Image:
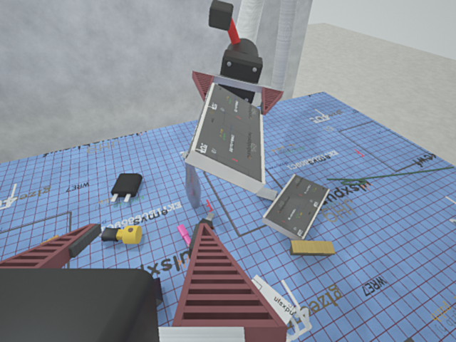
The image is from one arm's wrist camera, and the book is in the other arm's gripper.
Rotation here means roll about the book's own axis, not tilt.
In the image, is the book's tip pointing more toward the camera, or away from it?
Toward
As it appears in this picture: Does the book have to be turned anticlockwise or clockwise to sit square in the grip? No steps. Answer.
Anticlockwise
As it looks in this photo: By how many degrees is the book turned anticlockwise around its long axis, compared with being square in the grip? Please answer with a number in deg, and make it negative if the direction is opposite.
-18.6
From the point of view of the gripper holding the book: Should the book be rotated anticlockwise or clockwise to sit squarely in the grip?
Clockwise
